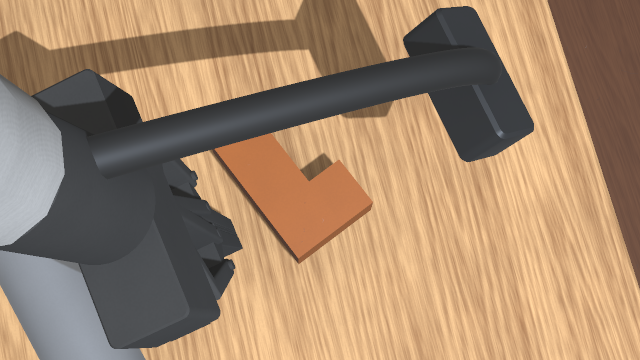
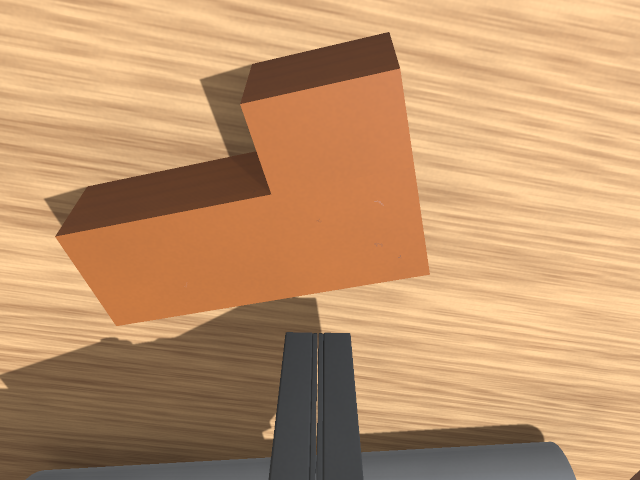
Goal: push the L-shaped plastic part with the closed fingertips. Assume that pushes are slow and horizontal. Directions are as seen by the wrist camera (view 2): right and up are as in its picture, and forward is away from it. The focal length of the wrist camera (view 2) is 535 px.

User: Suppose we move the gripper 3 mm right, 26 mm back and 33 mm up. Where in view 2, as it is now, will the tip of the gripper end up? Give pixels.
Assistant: (332, 219)

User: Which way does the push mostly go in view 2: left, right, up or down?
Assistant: up

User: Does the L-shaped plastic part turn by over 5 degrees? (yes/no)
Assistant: yes

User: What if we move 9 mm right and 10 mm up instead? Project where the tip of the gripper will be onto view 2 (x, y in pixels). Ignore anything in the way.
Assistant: (354, 314)

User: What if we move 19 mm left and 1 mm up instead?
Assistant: (243, 350)

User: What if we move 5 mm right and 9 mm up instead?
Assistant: (335, 317)

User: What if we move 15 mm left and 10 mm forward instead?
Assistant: (262, 345)
